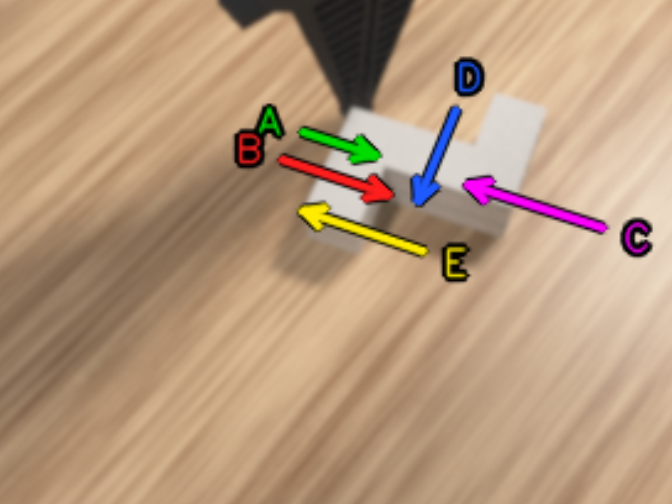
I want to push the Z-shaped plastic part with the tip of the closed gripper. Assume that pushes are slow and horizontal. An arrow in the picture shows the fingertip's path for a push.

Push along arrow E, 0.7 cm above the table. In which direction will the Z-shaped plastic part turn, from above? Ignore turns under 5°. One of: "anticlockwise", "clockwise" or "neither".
clockwise
